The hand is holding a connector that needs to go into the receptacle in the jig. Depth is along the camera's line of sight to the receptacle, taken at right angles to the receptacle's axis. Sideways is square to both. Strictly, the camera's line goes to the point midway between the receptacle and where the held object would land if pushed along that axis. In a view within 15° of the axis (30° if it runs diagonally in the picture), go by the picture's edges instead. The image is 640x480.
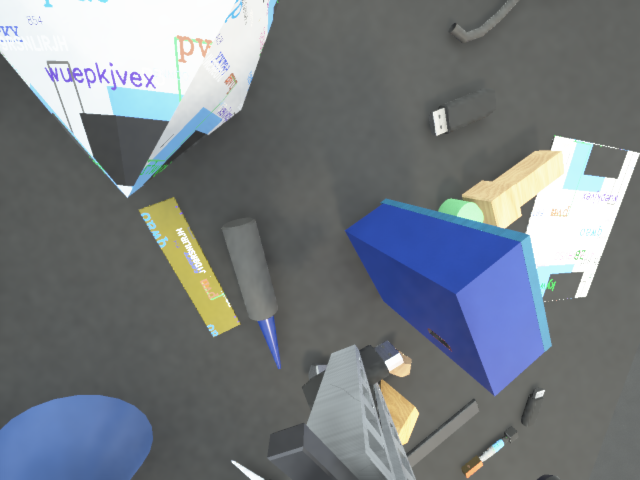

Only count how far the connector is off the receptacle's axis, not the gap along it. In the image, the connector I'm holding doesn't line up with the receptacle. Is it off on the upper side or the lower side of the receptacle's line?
upper
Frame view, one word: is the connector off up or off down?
up
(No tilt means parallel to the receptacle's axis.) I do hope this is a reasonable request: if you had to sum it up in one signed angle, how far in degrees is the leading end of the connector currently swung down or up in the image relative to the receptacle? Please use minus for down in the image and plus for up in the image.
-7°
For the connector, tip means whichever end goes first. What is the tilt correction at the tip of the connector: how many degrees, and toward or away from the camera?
8° toward the camera
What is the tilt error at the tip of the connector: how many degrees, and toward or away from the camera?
8° away from the camera
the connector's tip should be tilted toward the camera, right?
yes
